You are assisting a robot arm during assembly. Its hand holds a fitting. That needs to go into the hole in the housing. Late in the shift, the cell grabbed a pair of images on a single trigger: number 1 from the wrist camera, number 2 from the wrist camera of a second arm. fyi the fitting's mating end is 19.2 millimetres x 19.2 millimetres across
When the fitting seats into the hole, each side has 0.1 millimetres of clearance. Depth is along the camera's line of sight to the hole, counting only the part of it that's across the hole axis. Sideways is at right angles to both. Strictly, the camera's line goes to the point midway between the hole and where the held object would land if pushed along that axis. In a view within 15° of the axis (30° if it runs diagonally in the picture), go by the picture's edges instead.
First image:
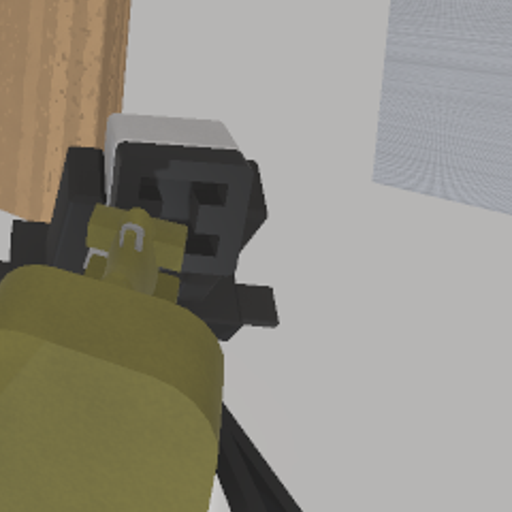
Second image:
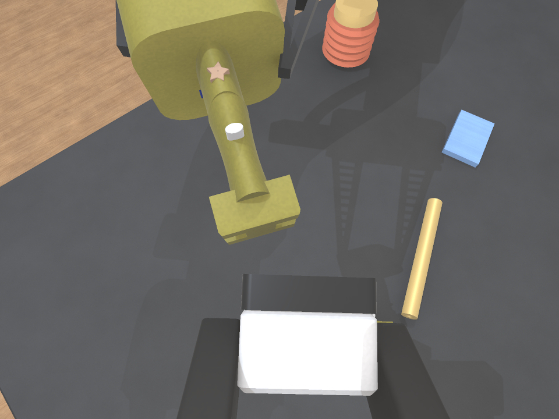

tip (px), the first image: (137, 250)
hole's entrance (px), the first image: (179, 217)
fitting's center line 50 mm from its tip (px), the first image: (87, 419)
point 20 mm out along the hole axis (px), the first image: (200, 272)
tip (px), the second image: (261, 230)
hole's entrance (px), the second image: (303, 276)
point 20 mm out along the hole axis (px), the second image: (305, 198)
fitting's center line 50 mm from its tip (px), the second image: (210, 55)
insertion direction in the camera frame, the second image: [-0.03, 0.98, -0.18]
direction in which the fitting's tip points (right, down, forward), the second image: [0.28, 0.94, -0.18]
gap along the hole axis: 10.9 mm
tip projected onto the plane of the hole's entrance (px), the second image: (259, 275)
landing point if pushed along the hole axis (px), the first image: (129, 222)
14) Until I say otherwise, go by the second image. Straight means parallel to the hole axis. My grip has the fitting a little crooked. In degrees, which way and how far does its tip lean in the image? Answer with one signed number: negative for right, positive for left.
-18°
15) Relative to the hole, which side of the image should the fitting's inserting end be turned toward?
Left
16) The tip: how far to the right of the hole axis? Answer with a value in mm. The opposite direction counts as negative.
-10.9
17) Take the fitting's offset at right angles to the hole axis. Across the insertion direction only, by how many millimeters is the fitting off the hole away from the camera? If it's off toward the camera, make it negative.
-3.0 mm
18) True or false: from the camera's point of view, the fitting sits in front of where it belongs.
True
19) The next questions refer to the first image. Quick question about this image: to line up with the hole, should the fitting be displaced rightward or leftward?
It should be displaced rightward.
